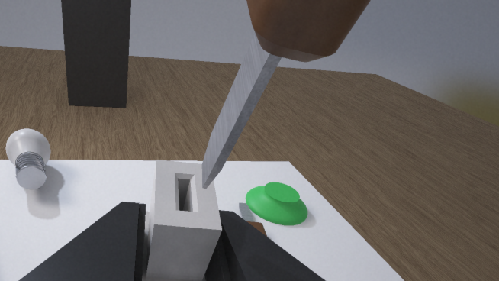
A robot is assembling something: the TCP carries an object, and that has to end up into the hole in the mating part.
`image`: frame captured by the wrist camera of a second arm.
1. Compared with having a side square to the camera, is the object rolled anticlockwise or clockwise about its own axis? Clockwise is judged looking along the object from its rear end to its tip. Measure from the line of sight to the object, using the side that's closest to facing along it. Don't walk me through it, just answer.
Anticlockwise
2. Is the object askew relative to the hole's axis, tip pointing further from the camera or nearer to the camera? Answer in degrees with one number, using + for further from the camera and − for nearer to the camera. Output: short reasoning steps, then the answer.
If it were straight, the object would be seen about 53° from end-on
It's seen about 45° from end-on
Its rear end leans 53 - 45 = 8° nearer to the camera, so its tip points further from the camera
Answer: 8
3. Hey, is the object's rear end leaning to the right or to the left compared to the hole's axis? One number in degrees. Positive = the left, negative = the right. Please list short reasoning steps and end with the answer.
Tip at [204, 176]
30 mm back along its center line: [266, 45]
If it were straight, that would be at [245, 29]
The difference has a component of 23.7 px to the right
At about 6.56 px/mm, that's 23.7 / 6.56 = 3.6 mm
Its rear end leans asin(3.6 / 30) = 7° that way, so its tip points to the left
Answer: -7
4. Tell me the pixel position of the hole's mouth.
[185, 191]
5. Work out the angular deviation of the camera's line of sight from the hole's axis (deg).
49
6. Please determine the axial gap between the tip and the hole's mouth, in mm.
5.2
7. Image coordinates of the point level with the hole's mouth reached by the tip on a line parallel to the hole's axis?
[199, 193]
